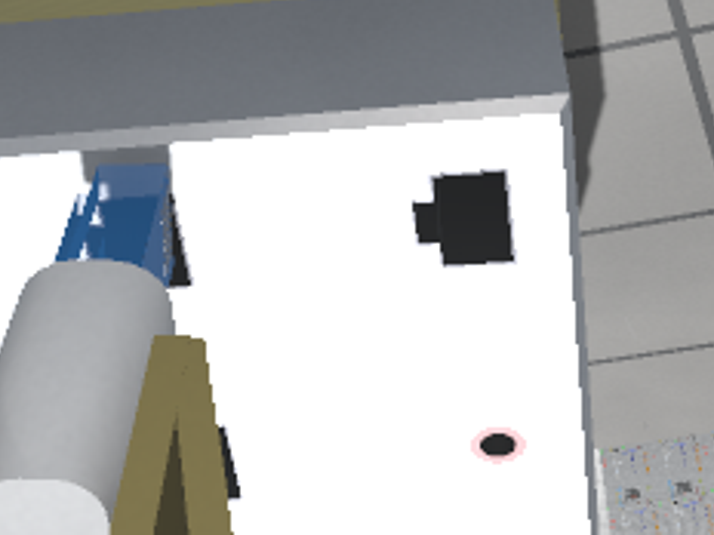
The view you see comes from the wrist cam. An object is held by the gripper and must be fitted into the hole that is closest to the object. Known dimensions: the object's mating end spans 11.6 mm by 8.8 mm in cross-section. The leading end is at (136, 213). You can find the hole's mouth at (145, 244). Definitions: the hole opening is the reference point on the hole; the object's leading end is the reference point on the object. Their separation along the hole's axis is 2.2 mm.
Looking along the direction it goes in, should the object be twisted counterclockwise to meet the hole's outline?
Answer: Yes.
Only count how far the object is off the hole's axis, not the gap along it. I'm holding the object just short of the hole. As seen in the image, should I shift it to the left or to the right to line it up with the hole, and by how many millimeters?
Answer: To the right, 1.5 mm
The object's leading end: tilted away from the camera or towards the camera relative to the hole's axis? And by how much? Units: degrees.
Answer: Away, 6°
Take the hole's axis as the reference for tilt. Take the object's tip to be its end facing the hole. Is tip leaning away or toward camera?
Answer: away
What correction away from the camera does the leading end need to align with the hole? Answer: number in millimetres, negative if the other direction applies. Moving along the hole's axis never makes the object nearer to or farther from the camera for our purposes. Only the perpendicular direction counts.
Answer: +6.4
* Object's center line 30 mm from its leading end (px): (54, 509)
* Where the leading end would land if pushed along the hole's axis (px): (141, 195)
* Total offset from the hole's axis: 6.6 mm
